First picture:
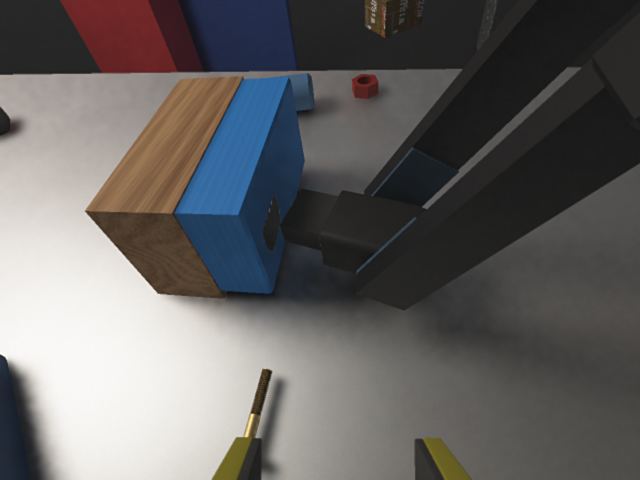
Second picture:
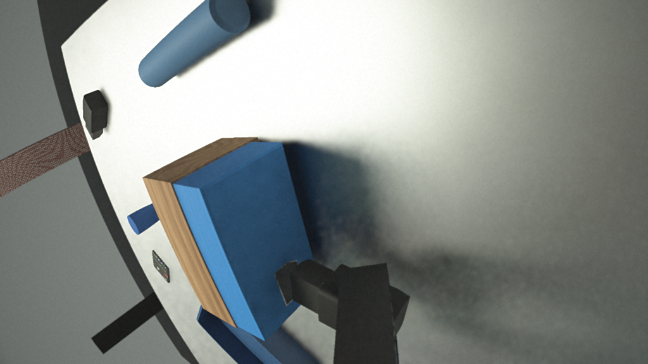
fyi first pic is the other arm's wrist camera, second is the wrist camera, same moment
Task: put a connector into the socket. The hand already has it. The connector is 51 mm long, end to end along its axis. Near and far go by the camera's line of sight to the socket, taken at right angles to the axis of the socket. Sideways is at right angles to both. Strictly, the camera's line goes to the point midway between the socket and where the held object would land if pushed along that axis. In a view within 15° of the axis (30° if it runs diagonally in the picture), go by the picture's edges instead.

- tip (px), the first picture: x=293, y=218
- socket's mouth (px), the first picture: x=272, y=226
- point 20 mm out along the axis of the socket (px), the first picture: x=322, y=227
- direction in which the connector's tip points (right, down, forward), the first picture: [-0.92, -0.24, 0.32]
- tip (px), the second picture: x=300, y=277
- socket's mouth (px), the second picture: x=290, y=280
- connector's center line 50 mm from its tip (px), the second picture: x=395, y=324
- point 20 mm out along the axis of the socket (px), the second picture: x=322, y=291
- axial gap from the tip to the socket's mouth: 0.008 m
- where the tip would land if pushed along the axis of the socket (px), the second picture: x=288, y=273
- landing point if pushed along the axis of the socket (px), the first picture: x=275, y=217
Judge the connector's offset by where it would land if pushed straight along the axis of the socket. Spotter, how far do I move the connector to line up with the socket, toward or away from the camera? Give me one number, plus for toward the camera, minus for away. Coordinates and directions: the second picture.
-3 mm
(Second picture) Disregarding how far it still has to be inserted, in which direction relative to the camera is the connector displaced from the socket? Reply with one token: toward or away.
toward
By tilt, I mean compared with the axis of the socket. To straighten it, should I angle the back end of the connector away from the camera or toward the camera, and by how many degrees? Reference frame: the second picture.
Toward the camera, 12 degrees
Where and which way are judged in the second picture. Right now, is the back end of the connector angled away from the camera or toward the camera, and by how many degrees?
Away from the camera, 12 degrees
